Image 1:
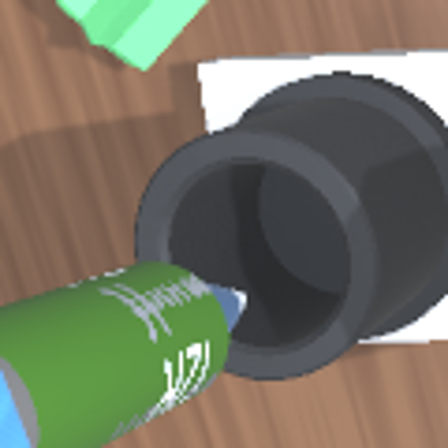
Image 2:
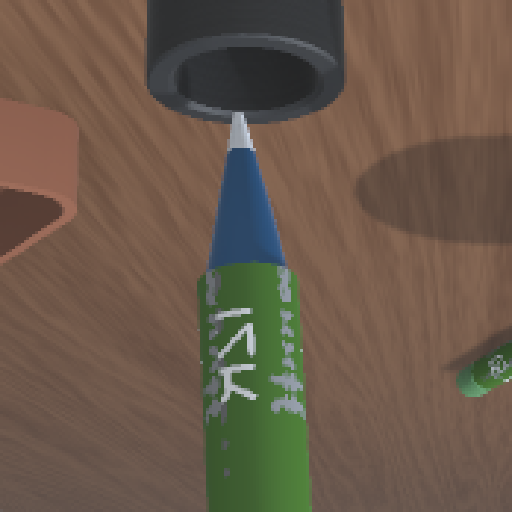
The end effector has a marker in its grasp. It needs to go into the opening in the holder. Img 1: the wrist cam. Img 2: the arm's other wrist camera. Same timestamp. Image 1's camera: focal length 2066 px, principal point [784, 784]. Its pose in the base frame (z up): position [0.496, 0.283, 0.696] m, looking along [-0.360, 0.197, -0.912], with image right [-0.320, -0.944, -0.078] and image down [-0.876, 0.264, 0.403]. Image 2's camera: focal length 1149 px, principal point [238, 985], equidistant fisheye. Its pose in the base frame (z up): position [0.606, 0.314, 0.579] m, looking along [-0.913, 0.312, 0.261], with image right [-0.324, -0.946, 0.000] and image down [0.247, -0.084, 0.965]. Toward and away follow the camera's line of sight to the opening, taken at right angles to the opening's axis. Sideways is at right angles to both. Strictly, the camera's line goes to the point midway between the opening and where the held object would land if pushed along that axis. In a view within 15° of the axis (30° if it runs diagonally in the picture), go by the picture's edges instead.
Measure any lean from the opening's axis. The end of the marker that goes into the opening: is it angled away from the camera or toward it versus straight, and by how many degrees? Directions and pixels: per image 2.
Away from the camera, 4°

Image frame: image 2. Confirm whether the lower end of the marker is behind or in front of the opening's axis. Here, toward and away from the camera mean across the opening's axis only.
Behind

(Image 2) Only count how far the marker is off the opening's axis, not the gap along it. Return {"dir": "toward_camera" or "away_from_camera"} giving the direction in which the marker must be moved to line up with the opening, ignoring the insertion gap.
{"dir": "toward_camera"}

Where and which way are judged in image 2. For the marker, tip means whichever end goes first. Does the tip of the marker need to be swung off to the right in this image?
Yes.

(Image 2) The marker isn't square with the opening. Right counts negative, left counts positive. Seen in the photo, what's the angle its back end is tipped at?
-3°
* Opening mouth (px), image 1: [254, 258]
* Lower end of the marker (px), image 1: [240, 298]
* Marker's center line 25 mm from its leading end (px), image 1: [153, 335]
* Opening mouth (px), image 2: [245, 84]
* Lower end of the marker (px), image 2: [238, 114]
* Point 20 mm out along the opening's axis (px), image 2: [245, 231]
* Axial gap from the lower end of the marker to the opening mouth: 2.6 mm
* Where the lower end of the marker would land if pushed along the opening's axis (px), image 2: [238, 96]
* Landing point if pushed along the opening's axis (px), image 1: [249, 293]

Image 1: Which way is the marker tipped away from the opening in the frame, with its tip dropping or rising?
dropping

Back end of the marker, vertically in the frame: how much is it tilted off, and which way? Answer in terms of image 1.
2°, up
